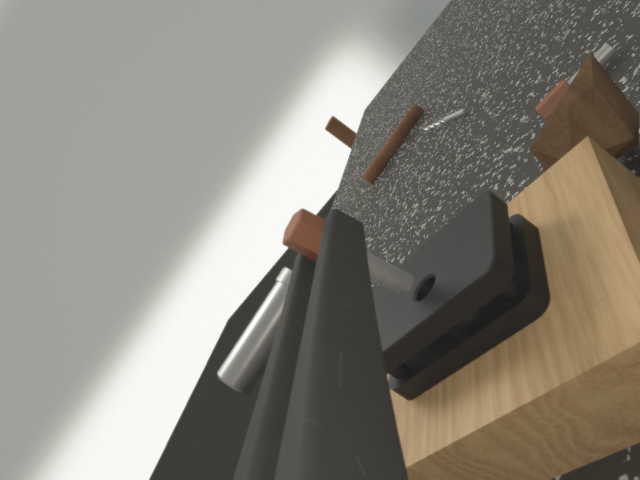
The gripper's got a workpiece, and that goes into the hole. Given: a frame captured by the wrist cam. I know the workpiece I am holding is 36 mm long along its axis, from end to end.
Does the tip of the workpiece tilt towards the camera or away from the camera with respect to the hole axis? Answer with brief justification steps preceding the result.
If it were straight, the workpiece would be seen about 69° from end-on
It's seen about 63° from end-on
Its back end leans 69 - 63 = 6° towards the camera, so its tip points away from the camera
Answer: Away
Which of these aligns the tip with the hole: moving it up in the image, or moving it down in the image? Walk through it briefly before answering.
Tip at (406, 285), hole at (424, 287)
Gap along the axis ≈ 4.2 mm
Pushed straight in, it lands at (419, 293)
Its miss has a component of 7.8 px down in the image
Scale that way ≈ 3.73 px/mm
Offset = 7.8 / 3.73 = 2.1 mm
Answer: Up
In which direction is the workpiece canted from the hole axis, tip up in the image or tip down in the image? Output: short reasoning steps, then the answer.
Tip at (406, 285)
30 mm back along its center line: (310, 235)
If it were straight, that would be at (316, 221)
The difference has a component of 14.5 px down in the image
At about 3.93 px/mm, that's 14.5 / 3.93 = 3.7 mm
Its back end leans asin(3.7 / 30) = 7° that way, so its tip points up in the image
Answer: Up
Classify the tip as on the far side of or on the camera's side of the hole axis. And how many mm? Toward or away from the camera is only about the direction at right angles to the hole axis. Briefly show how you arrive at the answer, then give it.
Tip at (406, 285), hole at (424, 287)
Gap along the axis ≈ 4.2 mm
Pushed straight in, it lands at (419, 293)
Its miss has a component of 0.6 px away from the camera
Scale that way ≈ 1.44 px/mm
Offset = 0.6 / 1.44 = 0.4 mm
Answer: Far side, 0.4 mm
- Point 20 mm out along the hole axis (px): (365, 245)
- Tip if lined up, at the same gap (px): (411, 279)
